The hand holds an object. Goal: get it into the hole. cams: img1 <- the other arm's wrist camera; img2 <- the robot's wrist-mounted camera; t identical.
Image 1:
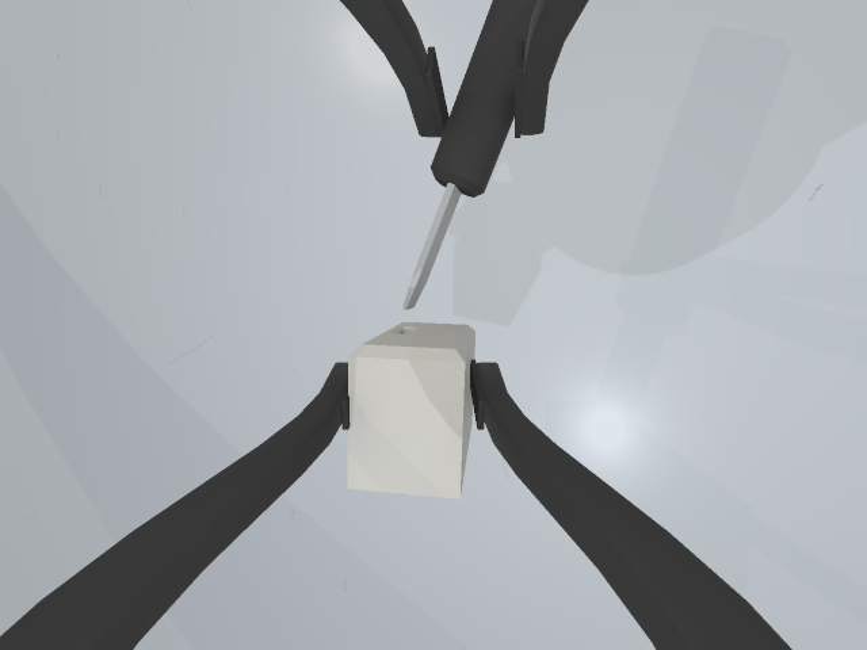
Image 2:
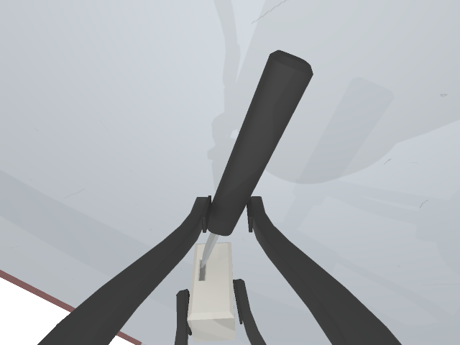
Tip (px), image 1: (408, 308)
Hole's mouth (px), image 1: (404, 330)
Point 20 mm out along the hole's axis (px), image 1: (406, 254)
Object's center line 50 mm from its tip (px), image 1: (479, 124)
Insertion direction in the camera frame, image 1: [-0.03, 0.99, 0.13]
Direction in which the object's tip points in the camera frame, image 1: [-0.37, 0.91, 0.18]
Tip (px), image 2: (202, 260)
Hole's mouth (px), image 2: (202, 268)
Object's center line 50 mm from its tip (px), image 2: (228, 203)
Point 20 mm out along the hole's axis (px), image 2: (198, 248)
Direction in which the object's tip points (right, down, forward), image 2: [-0.31, 0.76, 0.56]
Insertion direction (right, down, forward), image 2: [0.03, 0.81, 0.59]
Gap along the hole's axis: 5.8 mm
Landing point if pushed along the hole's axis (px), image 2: (203, 266)
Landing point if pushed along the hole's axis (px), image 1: (408, 329)
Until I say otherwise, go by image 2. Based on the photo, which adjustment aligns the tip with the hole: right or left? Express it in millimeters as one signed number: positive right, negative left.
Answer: -1.0
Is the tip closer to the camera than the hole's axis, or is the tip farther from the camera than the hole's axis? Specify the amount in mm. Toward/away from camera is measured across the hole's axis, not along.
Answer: Farther, 1.7 mm
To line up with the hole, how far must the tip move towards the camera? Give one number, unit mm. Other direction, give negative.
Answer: 1.7
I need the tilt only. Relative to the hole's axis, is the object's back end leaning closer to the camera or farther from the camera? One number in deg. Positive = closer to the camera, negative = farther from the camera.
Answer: 5
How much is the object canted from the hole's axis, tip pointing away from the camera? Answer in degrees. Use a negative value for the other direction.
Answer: 5
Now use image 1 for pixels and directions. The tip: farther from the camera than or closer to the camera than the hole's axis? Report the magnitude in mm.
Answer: Farther, 1.7 mm
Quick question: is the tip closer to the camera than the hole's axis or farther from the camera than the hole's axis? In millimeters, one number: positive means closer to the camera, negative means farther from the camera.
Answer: -1.7
